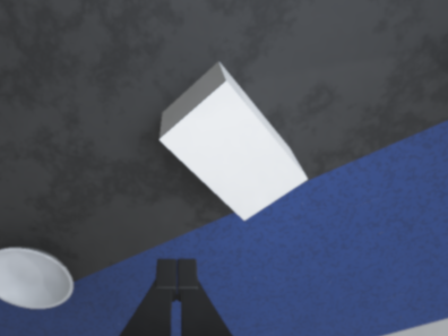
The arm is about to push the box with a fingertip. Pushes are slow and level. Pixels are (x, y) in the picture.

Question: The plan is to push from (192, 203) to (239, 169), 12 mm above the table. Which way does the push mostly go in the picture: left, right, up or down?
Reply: right

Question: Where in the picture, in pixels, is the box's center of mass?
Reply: (232, 144)

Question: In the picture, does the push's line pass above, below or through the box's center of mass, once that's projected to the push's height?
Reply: Below it

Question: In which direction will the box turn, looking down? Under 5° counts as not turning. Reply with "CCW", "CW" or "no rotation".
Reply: CCW
